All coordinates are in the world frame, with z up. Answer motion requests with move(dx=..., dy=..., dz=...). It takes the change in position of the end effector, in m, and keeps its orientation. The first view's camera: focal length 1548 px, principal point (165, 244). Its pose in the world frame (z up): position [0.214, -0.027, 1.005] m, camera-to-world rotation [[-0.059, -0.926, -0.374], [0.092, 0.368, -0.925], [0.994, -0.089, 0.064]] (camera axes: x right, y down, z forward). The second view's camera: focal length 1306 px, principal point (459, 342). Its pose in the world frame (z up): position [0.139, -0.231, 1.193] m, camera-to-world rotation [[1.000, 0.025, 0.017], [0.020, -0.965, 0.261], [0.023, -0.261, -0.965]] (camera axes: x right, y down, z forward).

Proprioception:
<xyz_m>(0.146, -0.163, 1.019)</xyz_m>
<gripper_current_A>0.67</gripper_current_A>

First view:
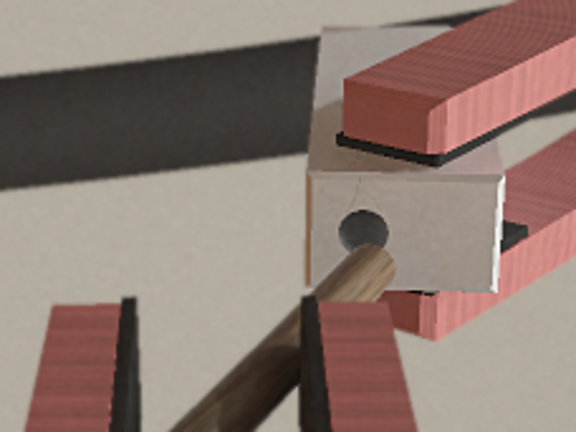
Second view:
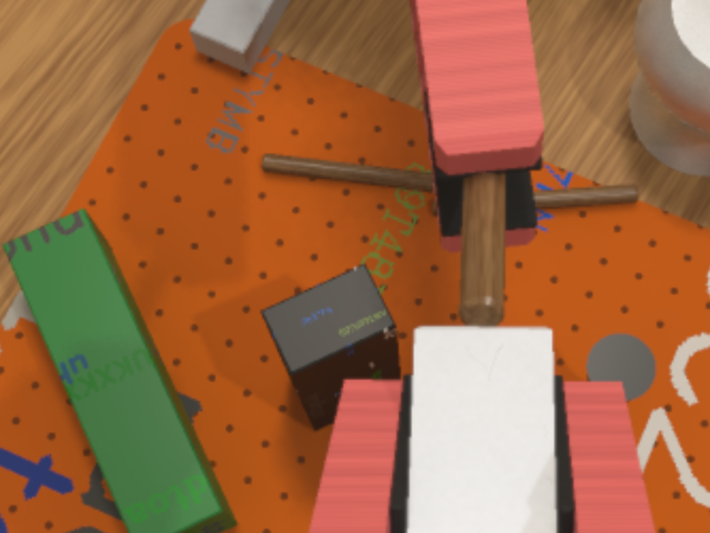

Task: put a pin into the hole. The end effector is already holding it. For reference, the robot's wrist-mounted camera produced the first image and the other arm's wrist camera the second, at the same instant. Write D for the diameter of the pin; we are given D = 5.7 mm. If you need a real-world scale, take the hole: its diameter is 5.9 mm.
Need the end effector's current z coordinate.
1.019 m

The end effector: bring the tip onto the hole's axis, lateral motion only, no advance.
move(dx=0.000, dy=0.000, dz=-0.001)

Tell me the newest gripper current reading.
0.67 A
